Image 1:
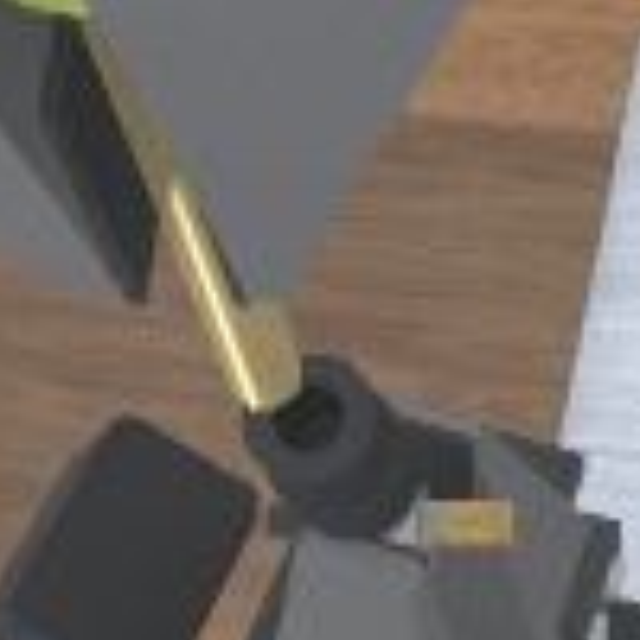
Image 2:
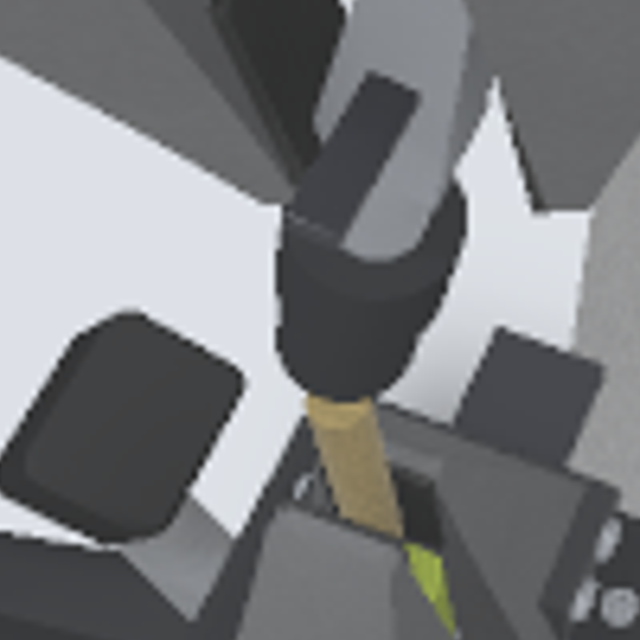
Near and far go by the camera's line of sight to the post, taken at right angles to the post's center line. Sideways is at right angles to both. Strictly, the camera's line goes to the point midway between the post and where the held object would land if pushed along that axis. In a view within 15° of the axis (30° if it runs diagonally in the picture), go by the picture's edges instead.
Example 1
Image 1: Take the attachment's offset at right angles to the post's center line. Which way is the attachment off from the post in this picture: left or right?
right
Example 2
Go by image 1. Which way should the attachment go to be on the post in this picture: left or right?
left
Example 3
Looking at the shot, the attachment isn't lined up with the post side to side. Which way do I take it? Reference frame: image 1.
Left
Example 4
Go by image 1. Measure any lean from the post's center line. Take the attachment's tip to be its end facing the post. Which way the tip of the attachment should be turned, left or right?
It should be turned to the right.
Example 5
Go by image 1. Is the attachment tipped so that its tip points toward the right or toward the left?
Its tip points toward the left.
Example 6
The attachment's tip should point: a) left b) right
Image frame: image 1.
b
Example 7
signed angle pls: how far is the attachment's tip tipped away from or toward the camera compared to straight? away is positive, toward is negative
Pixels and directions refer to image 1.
-9°
